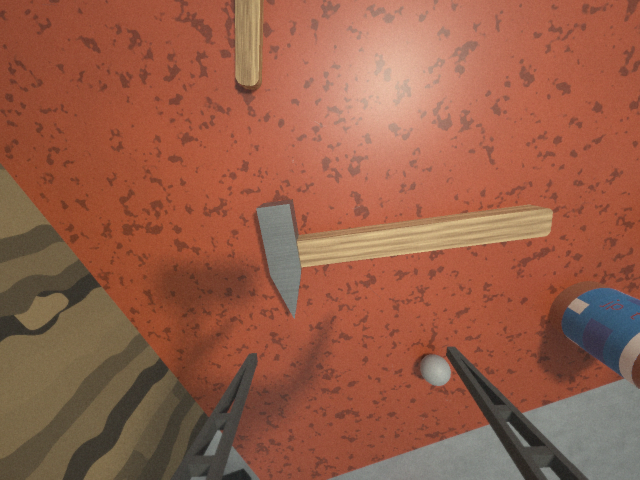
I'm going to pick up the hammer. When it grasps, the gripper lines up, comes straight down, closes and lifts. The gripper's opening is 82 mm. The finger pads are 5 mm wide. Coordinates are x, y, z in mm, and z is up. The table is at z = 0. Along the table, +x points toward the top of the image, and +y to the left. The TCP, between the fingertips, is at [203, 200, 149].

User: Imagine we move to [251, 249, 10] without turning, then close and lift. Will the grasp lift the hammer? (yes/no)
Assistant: no
